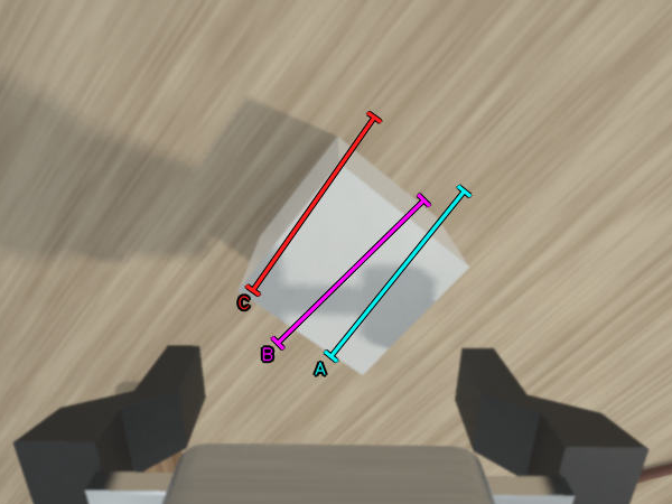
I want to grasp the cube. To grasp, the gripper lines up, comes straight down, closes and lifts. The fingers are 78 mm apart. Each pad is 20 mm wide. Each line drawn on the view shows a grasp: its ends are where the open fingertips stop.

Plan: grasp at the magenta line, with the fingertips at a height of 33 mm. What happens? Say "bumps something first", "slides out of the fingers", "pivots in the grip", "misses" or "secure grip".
secure grip
